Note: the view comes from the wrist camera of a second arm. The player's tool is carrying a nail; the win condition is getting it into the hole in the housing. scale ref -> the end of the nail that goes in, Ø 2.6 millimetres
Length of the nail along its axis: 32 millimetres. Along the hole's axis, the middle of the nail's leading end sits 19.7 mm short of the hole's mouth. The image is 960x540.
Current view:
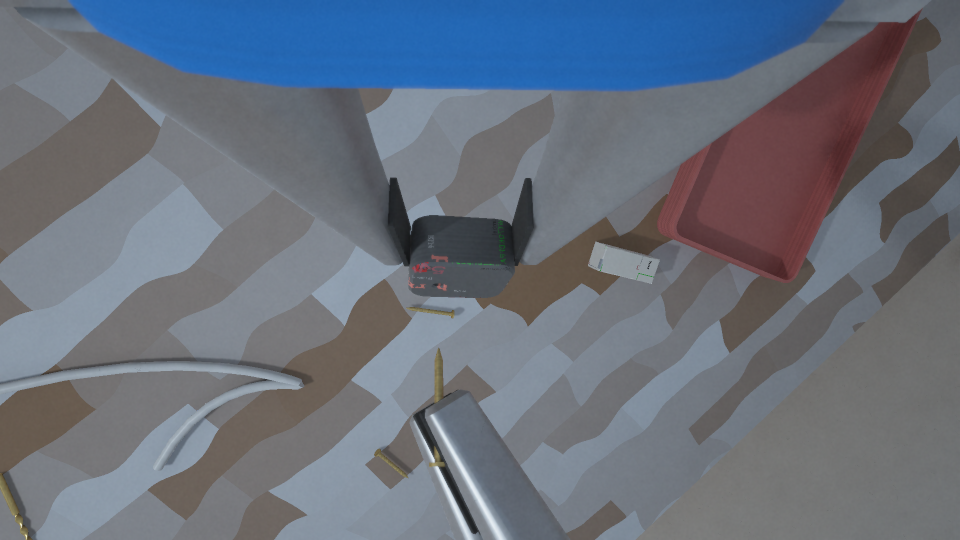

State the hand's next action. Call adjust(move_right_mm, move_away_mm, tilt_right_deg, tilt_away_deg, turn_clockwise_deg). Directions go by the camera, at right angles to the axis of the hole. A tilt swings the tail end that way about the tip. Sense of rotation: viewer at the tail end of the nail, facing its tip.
adjust(0.0, 0.0, 0, 0, 0)
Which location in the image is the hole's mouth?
[438, 285]
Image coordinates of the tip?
[438, 347]
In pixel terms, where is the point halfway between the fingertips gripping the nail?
[435, 402]
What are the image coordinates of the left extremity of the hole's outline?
[433, 285]
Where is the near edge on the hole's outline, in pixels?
[438, 283]
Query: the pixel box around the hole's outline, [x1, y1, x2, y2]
[433, 283, 443, 287]
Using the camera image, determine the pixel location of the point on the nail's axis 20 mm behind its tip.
[439, 418]
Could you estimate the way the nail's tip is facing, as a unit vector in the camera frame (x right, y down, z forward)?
[-0.04, -0.92, 0.40]
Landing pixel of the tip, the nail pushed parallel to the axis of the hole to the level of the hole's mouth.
[438, 285]
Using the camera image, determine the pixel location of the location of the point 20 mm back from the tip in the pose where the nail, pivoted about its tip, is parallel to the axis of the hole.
[439, 418]
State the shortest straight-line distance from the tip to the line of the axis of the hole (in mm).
0.0
